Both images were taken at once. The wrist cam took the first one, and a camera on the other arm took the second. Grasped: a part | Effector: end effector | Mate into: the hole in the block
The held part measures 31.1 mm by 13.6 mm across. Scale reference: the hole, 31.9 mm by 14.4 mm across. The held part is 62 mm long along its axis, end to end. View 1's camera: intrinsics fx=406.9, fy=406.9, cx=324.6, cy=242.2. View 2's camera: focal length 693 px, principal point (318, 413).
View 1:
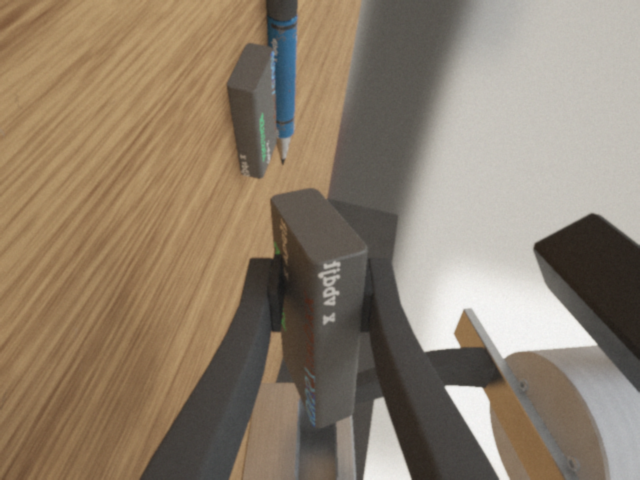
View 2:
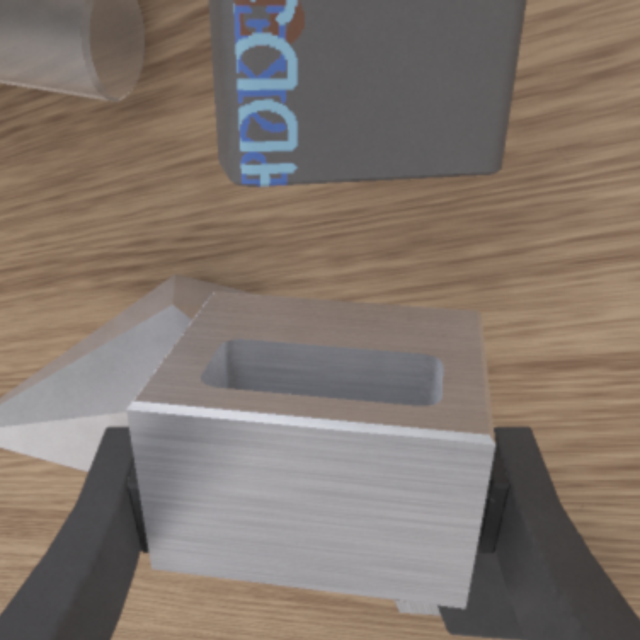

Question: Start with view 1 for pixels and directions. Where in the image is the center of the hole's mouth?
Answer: (316, 435)
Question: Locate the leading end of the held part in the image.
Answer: (315, 381)
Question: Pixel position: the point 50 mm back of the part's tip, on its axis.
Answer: (314, 260)
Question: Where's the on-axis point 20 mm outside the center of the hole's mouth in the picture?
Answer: (316, 403)
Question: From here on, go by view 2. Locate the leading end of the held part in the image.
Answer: (358, 167)
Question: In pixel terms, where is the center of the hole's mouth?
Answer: (324, 369)
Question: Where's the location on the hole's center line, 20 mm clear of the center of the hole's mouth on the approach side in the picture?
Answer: (327, 224)
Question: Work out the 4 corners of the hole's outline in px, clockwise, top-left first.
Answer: (224, 337), (443, 355), (442, 408), (194, 385)
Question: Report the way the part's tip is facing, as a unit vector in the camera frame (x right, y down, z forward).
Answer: [-0.01, 0.85, 0.53]
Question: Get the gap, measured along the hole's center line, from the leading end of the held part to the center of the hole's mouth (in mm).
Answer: 26.7 mm
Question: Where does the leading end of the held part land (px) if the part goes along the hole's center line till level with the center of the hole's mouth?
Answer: (349, 371)
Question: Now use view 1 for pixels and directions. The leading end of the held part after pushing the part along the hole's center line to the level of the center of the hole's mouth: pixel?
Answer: (316, 426)
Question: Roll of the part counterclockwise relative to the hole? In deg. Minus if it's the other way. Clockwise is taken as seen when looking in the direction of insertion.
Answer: 23
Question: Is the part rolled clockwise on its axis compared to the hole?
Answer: no
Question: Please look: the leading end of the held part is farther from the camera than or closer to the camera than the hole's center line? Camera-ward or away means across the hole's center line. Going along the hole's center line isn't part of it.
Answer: farther
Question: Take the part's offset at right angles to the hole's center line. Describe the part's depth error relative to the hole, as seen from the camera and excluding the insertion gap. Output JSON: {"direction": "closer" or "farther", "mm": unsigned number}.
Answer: {"direction": "farther", "mm": 3.5}
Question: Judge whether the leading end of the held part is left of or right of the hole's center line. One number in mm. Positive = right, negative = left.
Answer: -0.1
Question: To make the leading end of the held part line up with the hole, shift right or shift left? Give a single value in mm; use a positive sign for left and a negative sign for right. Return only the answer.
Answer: -0.1
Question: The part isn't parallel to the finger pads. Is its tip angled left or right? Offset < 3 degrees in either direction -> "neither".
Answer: neither
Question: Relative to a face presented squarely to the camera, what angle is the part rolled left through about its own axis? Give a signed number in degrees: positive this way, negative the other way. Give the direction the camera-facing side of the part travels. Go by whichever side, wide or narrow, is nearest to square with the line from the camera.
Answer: -22
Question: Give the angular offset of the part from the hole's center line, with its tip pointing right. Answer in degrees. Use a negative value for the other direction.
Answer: 0
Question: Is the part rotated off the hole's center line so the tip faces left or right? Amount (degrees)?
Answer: 0 degrees
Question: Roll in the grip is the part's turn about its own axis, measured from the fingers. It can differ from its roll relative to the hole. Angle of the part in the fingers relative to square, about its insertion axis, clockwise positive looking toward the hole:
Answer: -23°
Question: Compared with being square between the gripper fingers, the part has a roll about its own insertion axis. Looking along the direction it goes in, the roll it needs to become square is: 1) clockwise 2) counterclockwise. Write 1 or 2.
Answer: 1
